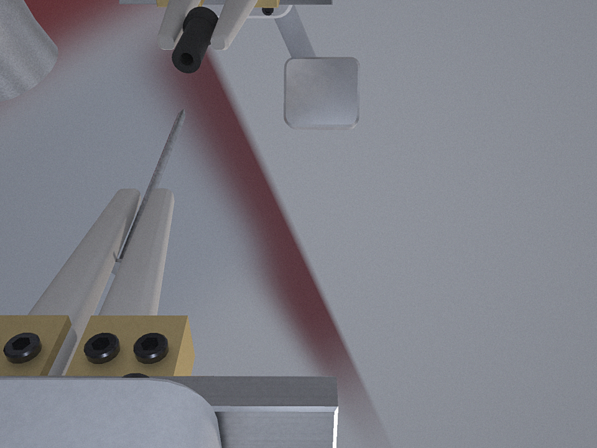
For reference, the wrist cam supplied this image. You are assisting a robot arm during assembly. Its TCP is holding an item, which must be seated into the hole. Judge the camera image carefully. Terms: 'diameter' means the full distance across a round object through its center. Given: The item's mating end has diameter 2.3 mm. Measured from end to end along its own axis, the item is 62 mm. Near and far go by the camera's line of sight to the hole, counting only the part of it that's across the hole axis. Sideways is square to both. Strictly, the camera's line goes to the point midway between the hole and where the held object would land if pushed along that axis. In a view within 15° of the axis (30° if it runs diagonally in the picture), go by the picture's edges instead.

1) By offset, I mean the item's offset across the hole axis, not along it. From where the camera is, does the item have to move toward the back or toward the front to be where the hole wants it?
front

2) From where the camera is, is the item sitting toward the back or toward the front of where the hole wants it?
back

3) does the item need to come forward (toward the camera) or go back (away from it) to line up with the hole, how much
forward, 9.5 mm

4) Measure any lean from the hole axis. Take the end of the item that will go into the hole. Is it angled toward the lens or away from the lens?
Toward the lens

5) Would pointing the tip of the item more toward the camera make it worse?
Yes

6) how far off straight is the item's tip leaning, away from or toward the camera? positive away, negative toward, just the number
-5°

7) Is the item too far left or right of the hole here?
right

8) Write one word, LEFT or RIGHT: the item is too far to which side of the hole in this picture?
RIGHT
